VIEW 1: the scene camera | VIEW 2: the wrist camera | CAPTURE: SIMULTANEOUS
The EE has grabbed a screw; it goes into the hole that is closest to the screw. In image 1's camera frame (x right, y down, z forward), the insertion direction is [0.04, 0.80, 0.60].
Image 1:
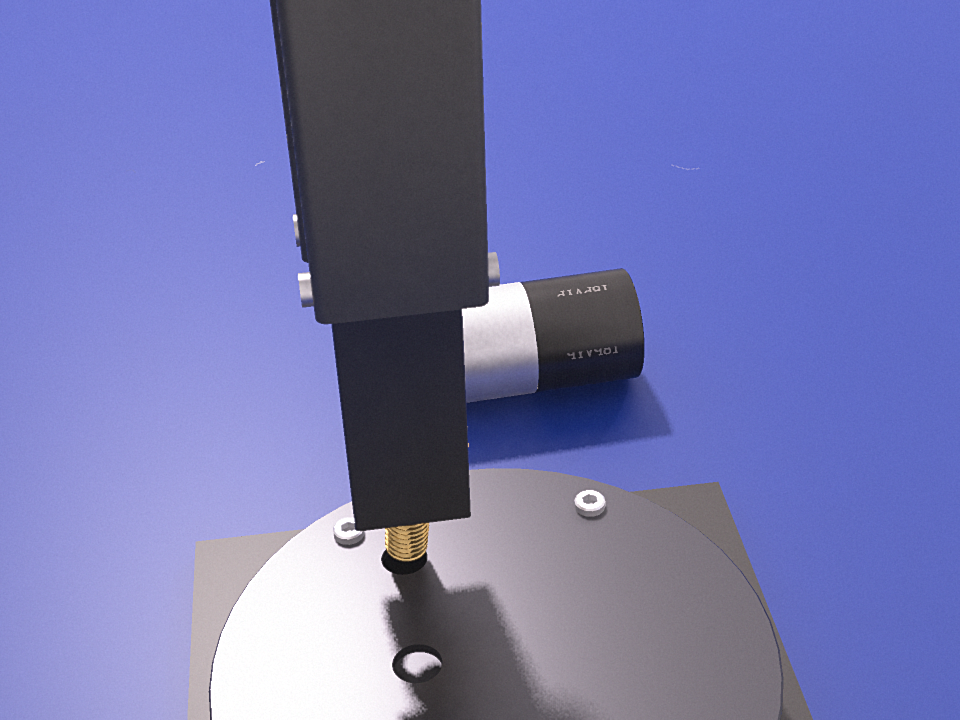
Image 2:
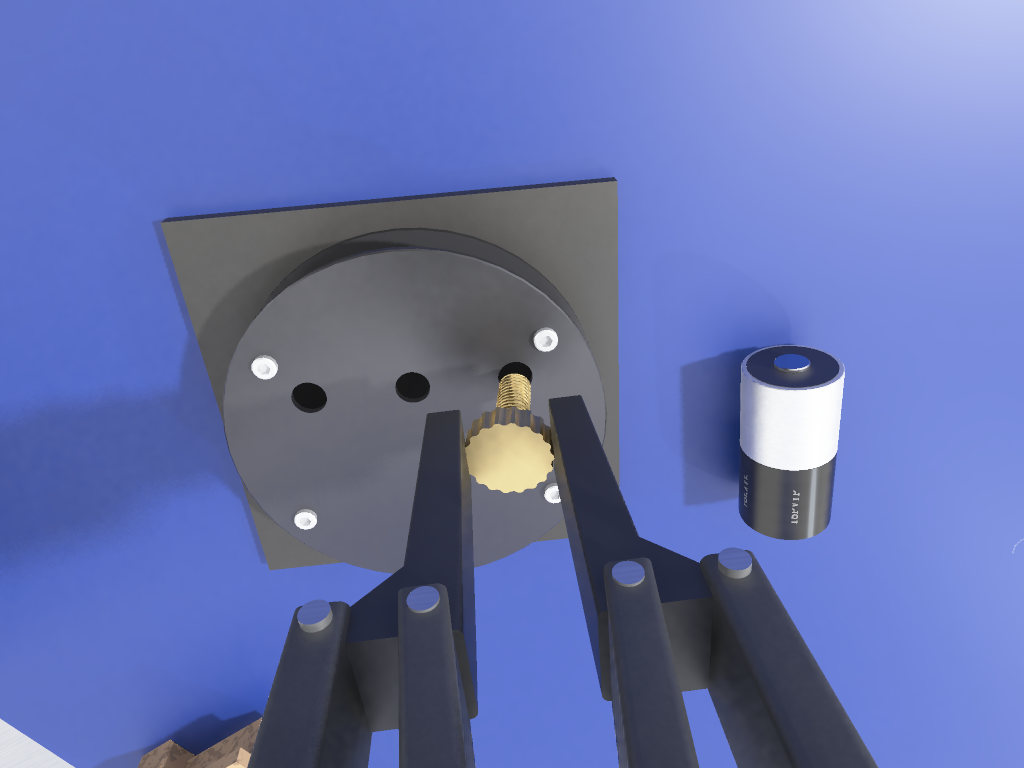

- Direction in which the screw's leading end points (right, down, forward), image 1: [-0.07, 0.73, 0.69]
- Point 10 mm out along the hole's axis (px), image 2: (518, 397)
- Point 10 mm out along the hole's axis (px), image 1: (400, 518)
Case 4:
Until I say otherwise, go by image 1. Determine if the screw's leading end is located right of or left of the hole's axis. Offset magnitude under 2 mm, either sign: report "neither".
neither
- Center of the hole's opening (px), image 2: (515, 377)
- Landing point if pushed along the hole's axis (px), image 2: (513, 379)
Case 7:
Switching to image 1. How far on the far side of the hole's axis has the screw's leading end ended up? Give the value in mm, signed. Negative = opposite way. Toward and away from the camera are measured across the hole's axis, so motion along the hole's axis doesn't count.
-0.4
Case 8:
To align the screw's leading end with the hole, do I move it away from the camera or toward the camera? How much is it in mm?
Away, 0.4 mm
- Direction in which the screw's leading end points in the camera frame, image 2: [0.04, -0.55, 0.83]
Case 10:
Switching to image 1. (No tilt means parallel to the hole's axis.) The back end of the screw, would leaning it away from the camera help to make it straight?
Yes
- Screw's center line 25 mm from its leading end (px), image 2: (509, 451)
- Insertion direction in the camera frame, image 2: [-0.08, -0.47, 0.88]
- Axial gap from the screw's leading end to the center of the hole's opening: 3.5 mm
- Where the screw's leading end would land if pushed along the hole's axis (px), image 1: (407, 559)
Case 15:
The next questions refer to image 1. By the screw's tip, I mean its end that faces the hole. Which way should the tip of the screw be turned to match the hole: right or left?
Right
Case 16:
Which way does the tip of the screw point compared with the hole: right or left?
Left
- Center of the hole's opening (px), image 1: (404, 557)
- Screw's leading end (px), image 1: (406, 545)
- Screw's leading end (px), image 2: (514, 386)
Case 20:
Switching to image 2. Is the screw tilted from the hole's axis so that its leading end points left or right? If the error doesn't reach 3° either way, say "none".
Right
